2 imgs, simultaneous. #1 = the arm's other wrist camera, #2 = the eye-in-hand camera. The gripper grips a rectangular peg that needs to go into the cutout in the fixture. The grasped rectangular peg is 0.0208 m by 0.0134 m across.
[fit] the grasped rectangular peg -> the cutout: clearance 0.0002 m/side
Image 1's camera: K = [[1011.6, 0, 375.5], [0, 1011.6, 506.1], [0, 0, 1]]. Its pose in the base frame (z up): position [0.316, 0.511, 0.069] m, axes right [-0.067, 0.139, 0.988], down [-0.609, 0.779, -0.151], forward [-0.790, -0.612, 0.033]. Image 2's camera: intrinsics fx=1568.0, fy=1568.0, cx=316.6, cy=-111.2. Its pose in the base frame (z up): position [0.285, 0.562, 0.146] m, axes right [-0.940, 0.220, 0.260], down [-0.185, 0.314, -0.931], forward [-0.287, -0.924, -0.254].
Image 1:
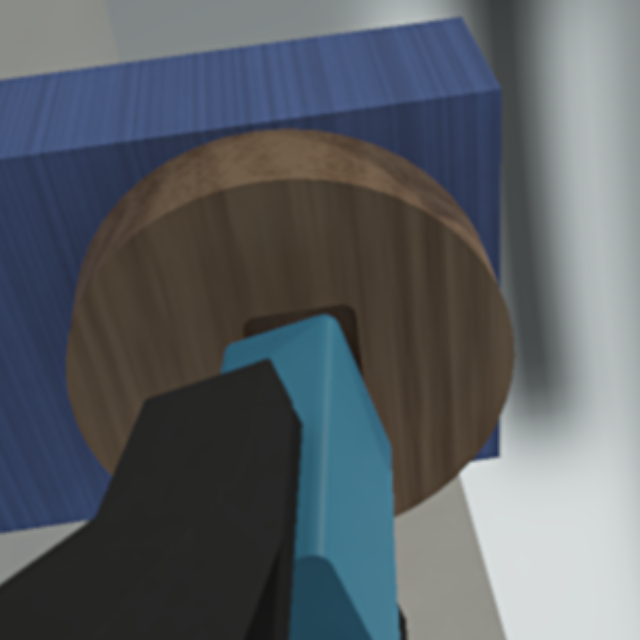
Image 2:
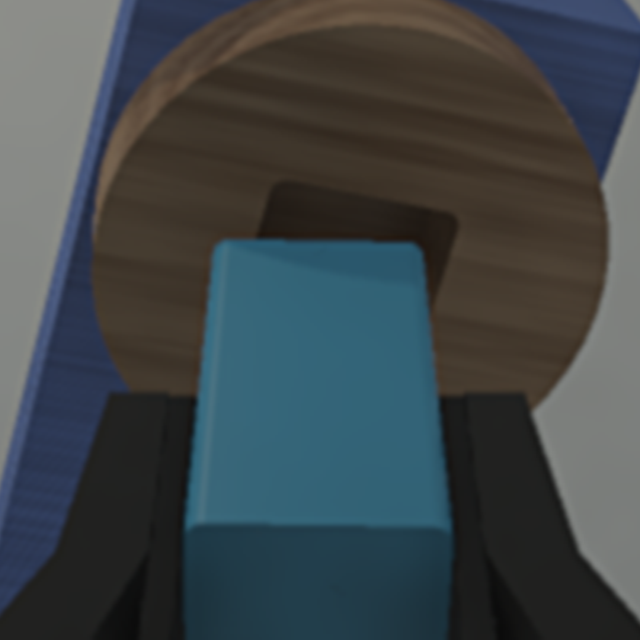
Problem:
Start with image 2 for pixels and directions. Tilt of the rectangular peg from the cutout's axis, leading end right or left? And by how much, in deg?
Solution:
Right, 6 deg
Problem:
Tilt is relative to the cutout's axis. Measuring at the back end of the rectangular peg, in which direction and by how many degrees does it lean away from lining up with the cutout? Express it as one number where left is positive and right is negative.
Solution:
+6°
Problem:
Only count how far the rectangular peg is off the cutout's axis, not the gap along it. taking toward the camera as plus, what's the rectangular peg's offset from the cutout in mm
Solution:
+2 mm
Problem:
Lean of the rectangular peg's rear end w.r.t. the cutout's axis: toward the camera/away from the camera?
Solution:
Away
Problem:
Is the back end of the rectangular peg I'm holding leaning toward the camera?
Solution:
No.
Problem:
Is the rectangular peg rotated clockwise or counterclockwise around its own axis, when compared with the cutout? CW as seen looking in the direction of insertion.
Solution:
Counterclockwise
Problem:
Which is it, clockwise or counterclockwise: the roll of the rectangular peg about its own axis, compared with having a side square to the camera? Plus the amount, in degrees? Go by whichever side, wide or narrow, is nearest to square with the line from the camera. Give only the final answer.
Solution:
Clockwise, 1 deg
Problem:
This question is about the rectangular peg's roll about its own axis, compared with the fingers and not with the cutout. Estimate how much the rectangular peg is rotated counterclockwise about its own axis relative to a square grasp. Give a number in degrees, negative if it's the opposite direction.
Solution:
-1
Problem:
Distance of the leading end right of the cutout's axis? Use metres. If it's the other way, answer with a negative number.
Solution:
-0.005
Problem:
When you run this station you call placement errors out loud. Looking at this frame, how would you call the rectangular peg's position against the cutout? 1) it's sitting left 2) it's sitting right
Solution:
1
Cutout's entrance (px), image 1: x=309, y=381
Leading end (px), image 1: x=310, y=403
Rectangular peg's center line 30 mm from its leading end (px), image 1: x=300, y=588
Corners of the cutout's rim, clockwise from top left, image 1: x=240, y=319, x=354, y=302, x=370, y=436, x=268, y=451
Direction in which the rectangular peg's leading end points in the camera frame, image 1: [-0.02, -0.65, 0.76]
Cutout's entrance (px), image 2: x=352, y=252
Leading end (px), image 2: x=317, y=297
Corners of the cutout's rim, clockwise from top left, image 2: x=273, y=176, x=463, y=214, x=427, y=325, x=241, y=290
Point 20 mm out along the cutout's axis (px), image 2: x=376, y=358
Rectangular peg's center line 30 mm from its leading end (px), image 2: x=317, y=518
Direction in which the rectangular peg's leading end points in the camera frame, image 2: [0.00, -0.37, 0.93]
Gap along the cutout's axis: 0.011 m
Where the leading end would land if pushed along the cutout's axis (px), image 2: x=307, y=244
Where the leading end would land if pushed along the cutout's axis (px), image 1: x=303, y=349
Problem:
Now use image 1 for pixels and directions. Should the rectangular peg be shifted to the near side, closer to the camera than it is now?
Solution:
No
